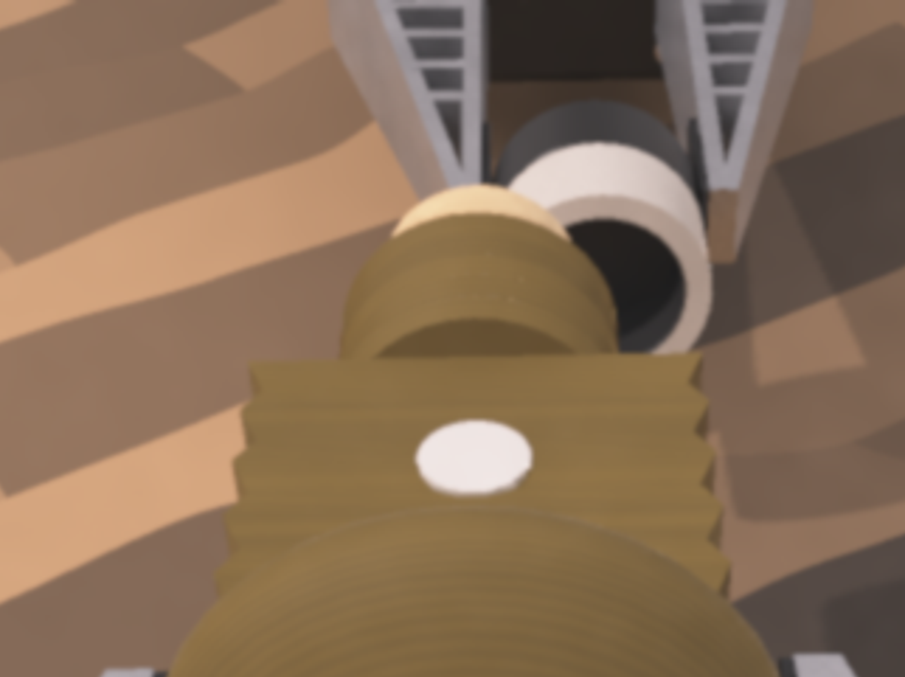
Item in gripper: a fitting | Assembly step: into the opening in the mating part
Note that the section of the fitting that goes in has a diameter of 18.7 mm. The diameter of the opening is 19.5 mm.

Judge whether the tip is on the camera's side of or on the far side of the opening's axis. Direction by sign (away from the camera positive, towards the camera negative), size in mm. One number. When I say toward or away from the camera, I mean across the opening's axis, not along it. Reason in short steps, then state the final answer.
Tip at (480, 266), opening at (601, 295)
Gap along the axis ≈ 28.8 mm
Pushed straight in, it lands at (482, 133)
Its miss has a component of 166.5 px towards the camera
Scale that way ≈ 7.99 px/mm
Offset = 166.5 / 7.99 = 20.8 mm
Answer: -20.8
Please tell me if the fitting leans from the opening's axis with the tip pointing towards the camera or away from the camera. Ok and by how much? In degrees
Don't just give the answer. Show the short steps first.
Tip at (480, 266)
50 mm back along its center line: (477, 611)
If it were straight, that would be at (477, 589)
The difference has a component of 21.5 px away from the camera
At about 9.78 px/mm, that's 21.5 / 9.78 = 2.2 mm
Its tail end leans asin(2.2 / 50) = 3° that way, so its tip points towards the camera
Answer: 3° towards
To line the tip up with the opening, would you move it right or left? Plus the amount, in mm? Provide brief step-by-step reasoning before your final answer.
Tip at (480, 266), opening at (601, 295)
Gap along the axis ≈ 28.8 mm
Pushed straight in, it lands at (482, 133)
Its miss has a component of 112.3 px left
Scale that way ≈ 8.81 px/mm
Offset = 112.3 / 8.81 = 12.7 mm
Answer: 12.7 mm right
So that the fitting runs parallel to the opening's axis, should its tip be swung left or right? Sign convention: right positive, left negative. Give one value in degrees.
0
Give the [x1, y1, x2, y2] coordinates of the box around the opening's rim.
[518, 221, 683, 366]
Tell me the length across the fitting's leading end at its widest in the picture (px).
181
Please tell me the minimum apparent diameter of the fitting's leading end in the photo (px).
155
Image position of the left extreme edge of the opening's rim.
(518, 299)
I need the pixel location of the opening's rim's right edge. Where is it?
(684, 292)
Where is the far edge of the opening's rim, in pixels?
(602, 366)
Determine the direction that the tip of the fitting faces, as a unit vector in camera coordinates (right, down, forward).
[-0.03, -0.70, 0.71]
